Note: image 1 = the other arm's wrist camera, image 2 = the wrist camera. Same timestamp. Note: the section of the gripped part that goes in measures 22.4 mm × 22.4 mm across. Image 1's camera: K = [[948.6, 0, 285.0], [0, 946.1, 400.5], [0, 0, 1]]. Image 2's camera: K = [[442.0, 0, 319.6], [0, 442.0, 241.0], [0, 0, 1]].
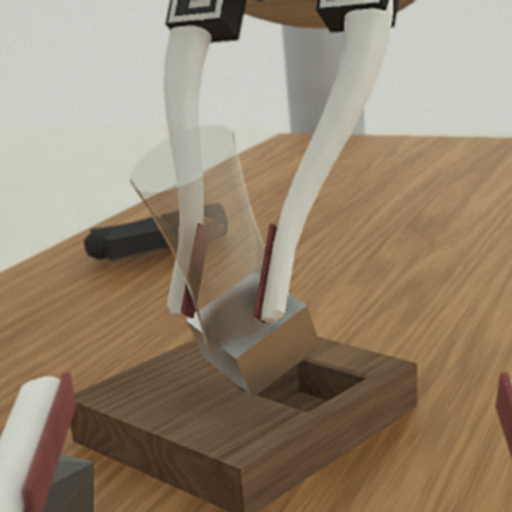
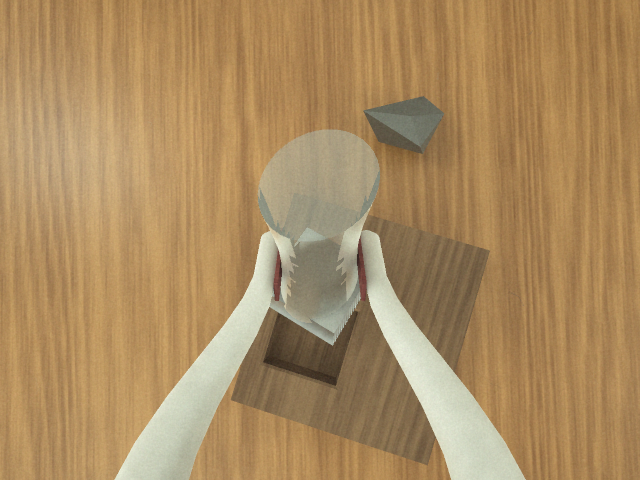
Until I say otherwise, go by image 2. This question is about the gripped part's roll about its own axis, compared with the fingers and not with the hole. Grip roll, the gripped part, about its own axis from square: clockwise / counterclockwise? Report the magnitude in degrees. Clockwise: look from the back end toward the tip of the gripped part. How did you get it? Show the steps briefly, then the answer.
Across its tip, its midline runs from (290, 278) to (350, 313)
Square in the fingers, that would run from (284, 295) to (355, 295)
So it's rolled about 32° clockwise
Answer: clockwise, 32°

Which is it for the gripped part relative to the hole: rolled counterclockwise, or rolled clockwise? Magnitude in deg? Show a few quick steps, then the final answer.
Across its tip, its midline runs from (290, 278) to (350, 313)
Matched to the hole, that would run from (286, 285) to (353, 305)
So it's rolled about 14° clockwise
Answer: clockwise, 14°

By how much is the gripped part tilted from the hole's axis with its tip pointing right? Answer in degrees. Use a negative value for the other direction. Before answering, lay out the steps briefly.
Tip at (319, 295)
50 mm back along its center line: (319, 211)
If it were straight, that would be at (305, 313)
The difference has a component of 12.8 px right
At about 5.16 px/mm, that's 12.8 / 5.16 = 2.5 mm
Its back end leans asin(2.5 / 50) = 3° that way, so its tip points left
Answer: -3

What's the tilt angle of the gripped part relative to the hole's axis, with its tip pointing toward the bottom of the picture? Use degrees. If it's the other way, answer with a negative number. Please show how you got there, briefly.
Tip at (319, 295)
50 mm back along its center line: (319, 211)
If it were straight, that would be at (305, 313)
The difference has a component of 102.4 px toward the top of the picture
At about 5.17 px/mm, that's 102.4 / 5.17 = 19.8 mm
Its back end leans asin(19.8 / 50) = 23° that way, so its tip points toward the bottom of the picture
Answer: 23

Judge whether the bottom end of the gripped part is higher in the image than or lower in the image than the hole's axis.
higher

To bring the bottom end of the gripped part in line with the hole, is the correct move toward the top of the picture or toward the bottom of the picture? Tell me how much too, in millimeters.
down, 14.9 mm
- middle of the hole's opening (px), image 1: (302, 381)
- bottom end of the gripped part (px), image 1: (262, 353)
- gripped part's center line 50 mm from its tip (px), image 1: (198, 197)
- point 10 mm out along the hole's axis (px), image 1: (300, 348)
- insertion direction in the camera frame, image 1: [0.06, 0.90, 0.44]
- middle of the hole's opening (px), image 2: (310, 337)
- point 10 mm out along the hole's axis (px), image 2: (307, 342)
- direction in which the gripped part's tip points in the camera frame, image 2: [0.00, 0.44, 0.90]
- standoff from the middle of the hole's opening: 14.1 mm
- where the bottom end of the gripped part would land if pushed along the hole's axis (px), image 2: (322, 292)
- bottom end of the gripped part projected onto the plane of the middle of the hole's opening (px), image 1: (266, 402)

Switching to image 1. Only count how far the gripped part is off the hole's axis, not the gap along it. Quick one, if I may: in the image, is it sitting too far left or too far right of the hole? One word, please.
left

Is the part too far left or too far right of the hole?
left
